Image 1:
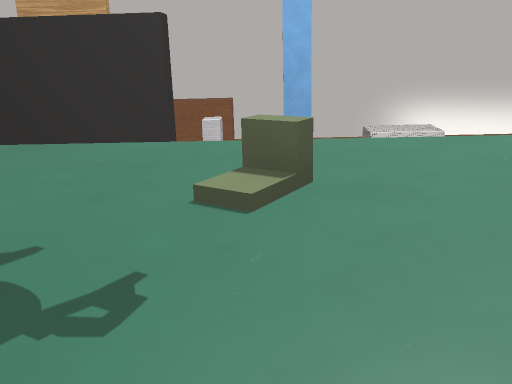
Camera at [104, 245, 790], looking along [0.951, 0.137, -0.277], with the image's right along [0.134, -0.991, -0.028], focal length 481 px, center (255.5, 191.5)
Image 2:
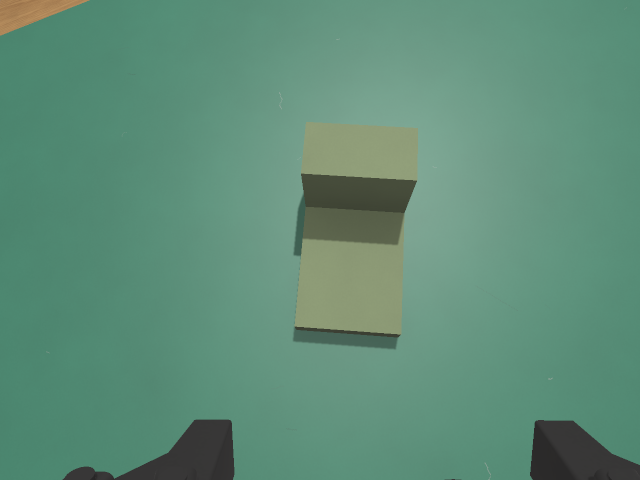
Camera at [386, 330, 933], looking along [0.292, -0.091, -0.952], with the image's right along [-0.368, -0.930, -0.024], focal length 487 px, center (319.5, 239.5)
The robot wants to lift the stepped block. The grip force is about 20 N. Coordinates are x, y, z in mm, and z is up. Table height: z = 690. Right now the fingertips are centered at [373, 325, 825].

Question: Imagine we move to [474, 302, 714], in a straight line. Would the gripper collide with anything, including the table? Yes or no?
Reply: Yes

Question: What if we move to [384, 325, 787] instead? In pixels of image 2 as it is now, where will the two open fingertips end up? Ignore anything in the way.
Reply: [246, 395] and [461, 395]

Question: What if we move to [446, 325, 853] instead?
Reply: [85, 83] and [401, 79]

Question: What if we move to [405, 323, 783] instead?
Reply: [231, 328] and [431, 327]

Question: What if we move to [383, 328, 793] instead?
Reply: [232, 405] and [457, 405]
